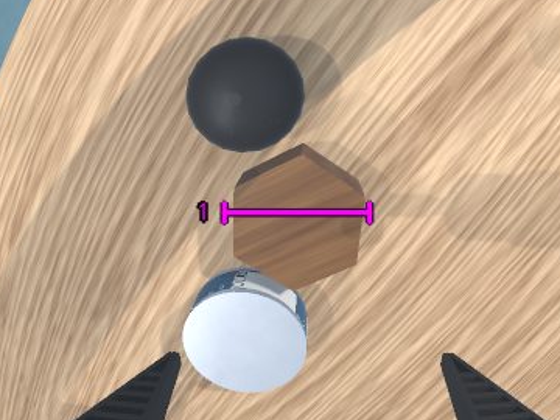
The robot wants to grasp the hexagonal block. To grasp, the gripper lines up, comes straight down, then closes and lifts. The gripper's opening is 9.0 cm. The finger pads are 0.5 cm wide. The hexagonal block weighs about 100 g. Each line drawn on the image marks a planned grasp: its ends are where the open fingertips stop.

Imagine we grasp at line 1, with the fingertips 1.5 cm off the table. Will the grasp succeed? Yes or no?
Yes
